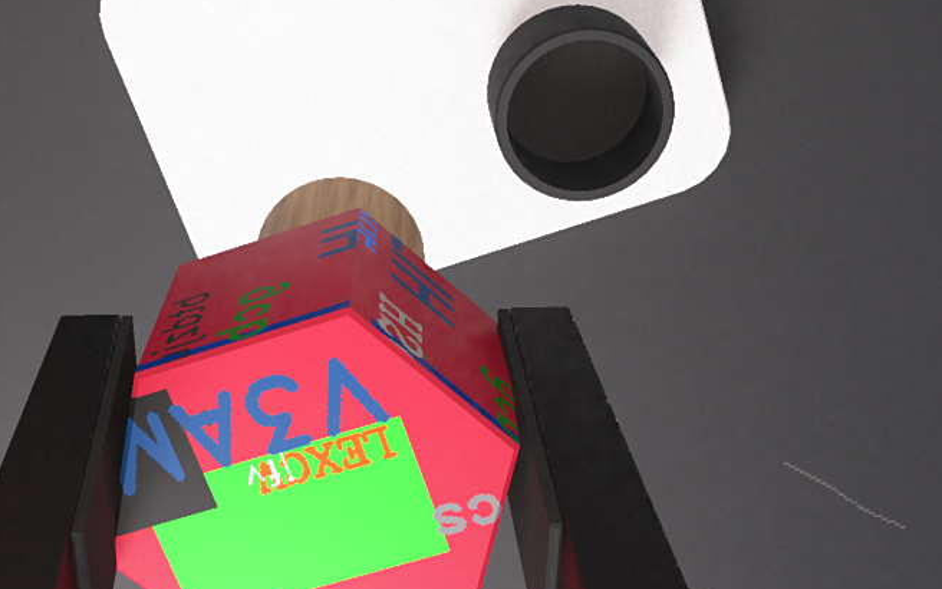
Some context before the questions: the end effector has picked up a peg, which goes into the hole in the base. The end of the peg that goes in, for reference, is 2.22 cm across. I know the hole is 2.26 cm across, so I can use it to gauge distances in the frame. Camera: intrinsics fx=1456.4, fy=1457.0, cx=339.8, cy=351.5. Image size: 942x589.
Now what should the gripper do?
Shift the peg 36.7 mm to the right and 2.4 mm toward the viewer. Then guide it straight in.

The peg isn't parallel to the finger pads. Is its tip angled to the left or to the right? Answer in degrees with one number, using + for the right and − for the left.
+3.6

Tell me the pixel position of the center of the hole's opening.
(584,117)

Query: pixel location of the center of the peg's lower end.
(340,258)

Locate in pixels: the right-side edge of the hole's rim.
(662,100)

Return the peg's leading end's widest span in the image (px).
169

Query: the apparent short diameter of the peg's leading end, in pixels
158

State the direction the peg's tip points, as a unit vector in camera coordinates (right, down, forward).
[0.04, -0.41, 0.91]

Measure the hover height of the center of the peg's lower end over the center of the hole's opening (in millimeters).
28.3

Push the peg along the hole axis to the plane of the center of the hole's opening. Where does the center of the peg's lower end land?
(342,186)

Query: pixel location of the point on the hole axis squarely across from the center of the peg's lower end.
(615,181)

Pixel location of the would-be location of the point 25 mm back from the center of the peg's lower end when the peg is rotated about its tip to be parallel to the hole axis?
(337,339)
